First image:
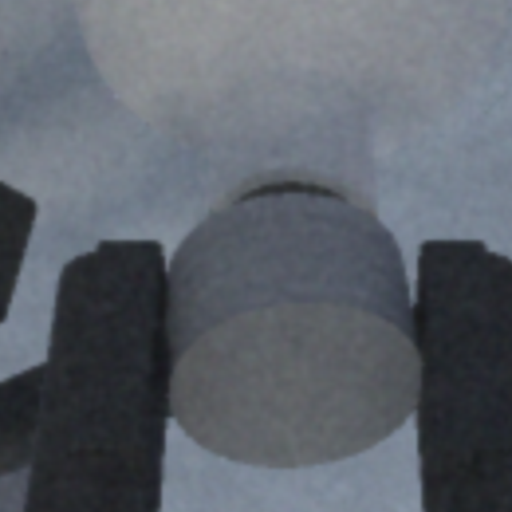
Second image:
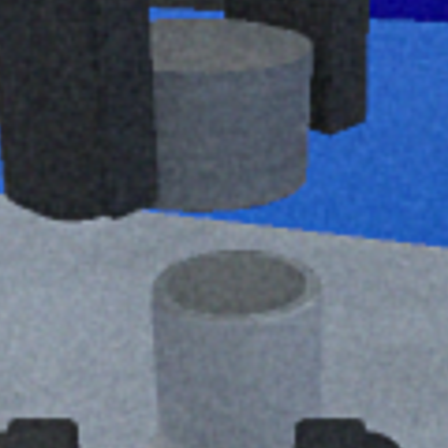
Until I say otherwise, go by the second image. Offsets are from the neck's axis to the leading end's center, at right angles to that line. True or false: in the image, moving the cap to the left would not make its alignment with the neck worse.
False
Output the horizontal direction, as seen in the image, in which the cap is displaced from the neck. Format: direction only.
left
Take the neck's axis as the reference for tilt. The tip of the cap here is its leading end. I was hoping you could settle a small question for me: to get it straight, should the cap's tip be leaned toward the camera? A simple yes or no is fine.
No
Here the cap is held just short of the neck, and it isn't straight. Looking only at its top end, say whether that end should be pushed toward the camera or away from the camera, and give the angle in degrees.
Toward the camera, 4°
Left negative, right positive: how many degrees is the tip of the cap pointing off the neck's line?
-3°
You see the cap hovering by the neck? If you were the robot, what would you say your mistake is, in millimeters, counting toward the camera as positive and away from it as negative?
-3.4 mm
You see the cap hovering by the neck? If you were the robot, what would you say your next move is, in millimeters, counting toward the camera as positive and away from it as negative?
+3.4 mm
